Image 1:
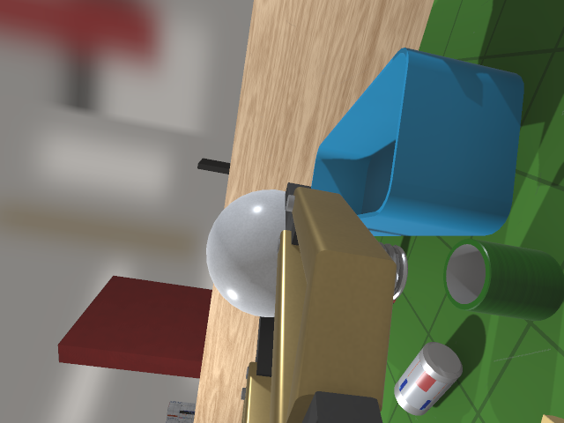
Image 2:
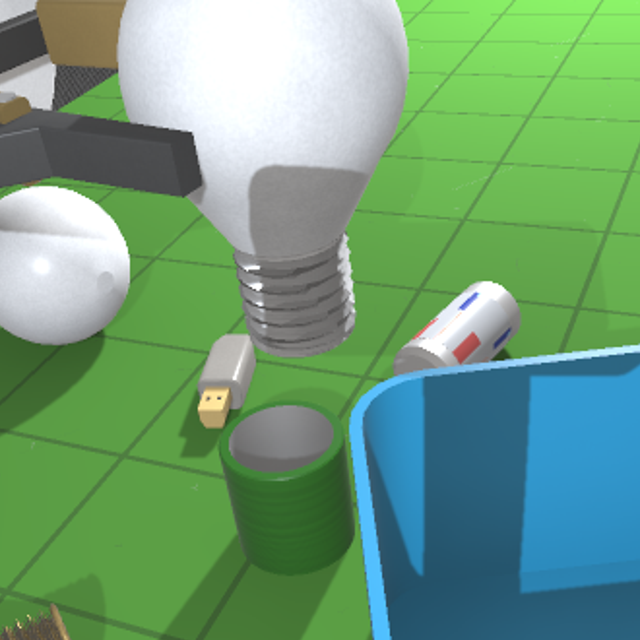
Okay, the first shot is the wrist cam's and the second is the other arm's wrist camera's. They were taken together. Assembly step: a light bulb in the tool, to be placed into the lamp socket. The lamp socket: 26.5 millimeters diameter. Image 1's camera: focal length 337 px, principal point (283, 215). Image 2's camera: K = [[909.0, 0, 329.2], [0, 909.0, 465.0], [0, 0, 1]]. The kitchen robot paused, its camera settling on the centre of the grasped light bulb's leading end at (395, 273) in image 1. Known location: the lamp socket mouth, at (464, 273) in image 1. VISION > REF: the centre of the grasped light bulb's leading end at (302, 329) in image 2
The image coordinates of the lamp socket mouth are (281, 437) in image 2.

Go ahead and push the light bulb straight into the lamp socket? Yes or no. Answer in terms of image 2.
No. Shift the light bulb 9.2 mm left and 4.2 mm towards the camera. Then push it straight in.
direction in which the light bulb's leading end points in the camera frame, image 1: [0.98, 0.18, 0.11]
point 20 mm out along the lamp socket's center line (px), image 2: (269, 371)
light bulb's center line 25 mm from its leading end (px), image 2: (288, 231)
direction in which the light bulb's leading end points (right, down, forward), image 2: [0.10, 0.75, 0.65]
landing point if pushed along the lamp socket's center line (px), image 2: (315, 421)
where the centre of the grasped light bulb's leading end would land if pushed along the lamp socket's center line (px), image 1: (450, 281)
